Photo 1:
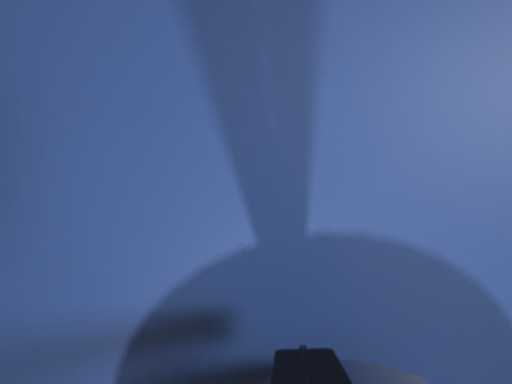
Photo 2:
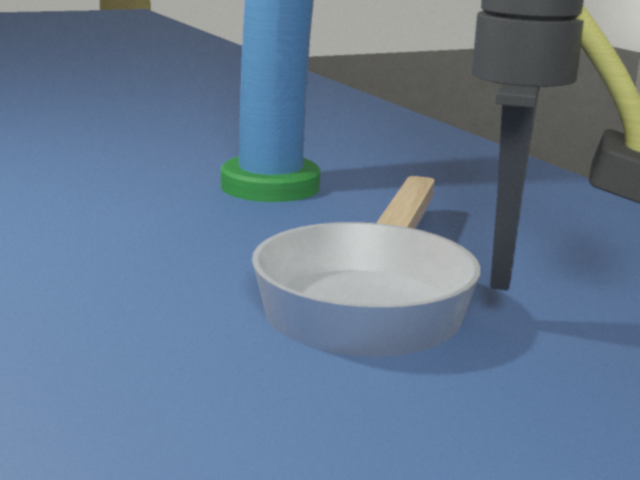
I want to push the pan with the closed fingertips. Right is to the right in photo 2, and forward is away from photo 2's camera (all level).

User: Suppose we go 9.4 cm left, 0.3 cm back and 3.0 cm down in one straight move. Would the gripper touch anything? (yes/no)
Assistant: yes
